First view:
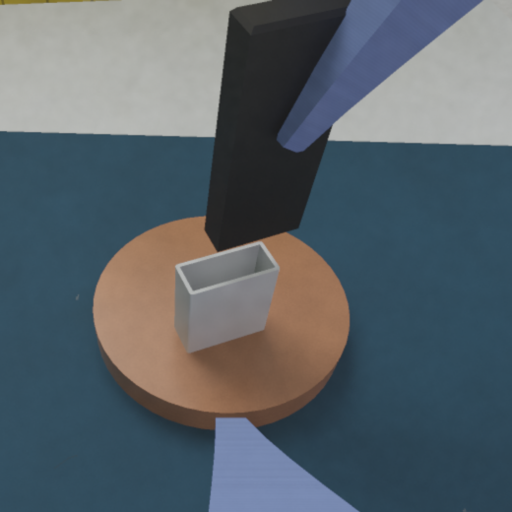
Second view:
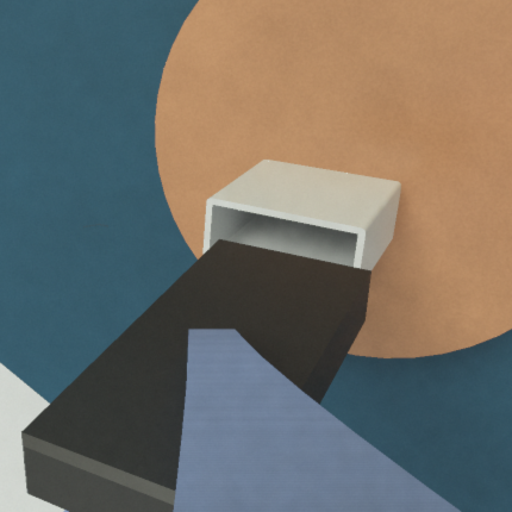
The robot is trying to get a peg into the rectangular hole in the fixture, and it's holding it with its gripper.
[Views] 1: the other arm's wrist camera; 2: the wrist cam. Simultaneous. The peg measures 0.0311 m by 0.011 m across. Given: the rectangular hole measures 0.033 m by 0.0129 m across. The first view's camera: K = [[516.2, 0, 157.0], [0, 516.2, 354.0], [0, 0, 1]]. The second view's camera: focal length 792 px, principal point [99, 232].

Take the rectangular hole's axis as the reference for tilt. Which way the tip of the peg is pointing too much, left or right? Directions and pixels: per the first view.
It points too much to the left.
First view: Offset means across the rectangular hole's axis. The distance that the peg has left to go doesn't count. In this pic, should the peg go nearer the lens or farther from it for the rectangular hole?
Nearer
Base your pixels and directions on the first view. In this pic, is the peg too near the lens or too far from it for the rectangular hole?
Too far
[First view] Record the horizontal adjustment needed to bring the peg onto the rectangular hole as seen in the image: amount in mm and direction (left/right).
6.3 mm left
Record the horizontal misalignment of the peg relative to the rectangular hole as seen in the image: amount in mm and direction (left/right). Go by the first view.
6.3 mm right
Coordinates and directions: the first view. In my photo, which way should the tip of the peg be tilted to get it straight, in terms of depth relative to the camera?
Toward the camera
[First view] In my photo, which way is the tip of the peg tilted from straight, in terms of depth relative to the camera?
Away from the camera
